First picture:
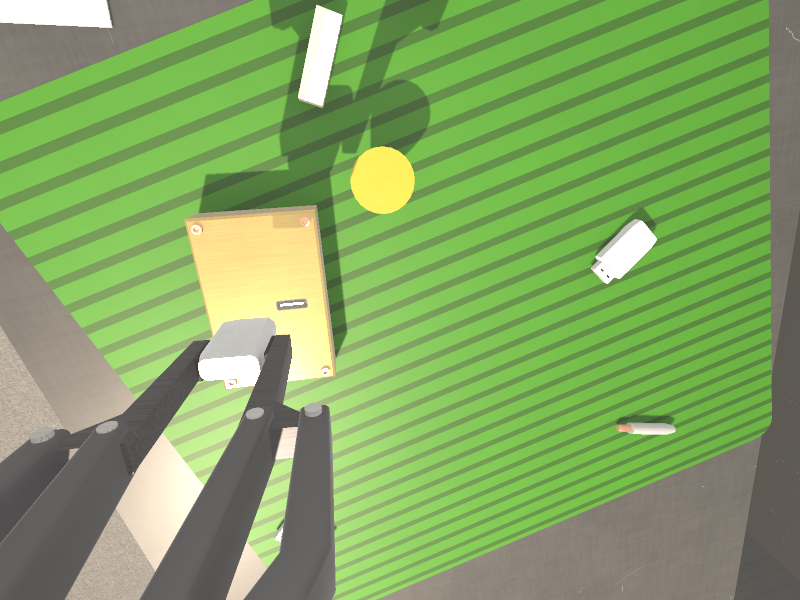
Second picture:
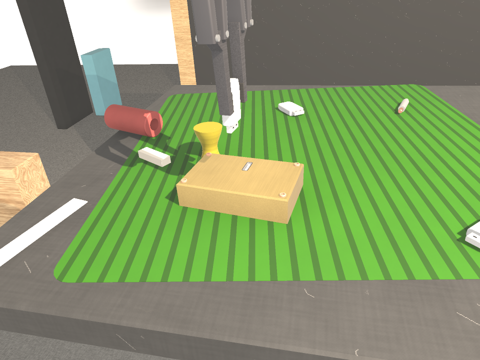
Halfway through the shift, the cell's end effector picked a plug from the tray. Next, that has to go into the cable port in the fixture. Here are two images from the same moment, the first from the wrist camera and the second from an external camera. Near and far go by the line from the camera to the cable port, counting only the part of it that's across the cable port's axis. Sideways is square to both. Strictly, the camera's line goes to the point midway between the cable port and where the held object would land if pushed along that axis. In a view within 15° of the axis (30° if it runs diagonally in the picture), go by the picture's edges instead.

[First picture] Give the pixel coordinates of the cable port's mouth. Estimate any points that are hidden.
(292,304)
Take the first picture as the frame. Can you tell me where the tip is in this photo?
(252,322)
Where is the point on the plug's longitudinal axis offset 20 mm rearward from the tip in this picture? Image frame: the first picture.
(242,341)
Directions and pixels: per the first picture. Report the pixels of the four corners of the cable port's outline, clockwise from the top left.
(276,301), (306,299), (307,307), (277,310)
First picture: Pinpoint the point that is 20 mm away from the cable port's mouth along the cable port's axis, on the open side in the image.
(287,317)
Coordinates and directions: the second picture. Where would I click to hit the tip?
(232,129)
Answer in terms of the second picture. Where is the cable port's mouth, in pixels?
(247,166)
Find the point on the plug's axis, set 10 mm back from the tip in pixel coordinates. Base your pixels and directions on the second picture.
(231,118)
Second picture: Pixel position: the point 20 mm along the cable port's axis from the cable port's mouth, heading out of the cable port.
(246,146)
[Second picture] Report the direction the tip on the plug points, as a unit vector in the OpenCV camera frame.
[0.06, 0.86, 0.50]
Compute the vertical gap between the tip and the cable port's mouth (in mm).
41.0
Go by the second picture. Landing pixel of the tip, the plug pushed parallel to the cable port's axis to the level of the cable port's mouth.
(235,171)
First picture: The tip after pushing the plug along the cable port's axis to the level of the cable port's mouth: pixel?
(267,294)
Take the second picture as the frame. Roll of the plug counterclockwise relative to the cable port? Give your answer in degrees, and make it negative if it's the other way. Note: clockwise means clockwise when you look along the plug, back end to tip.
-2
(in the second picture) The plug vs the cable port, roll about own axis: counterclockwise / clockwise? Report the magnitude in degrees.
2° clockwise
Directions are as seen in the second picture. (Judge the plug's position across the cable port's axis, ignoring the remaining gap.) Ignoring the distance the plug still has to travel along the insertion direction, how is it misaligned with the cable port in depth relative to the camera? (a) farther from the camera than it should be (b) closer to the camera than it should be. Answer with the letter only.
b
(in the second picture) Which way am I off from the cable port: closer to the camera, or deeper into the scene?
Closer to the camera.
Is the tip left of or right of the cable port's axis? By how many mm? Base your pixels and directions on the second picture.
11.4 mm left
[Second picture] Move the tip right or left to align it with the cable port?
right
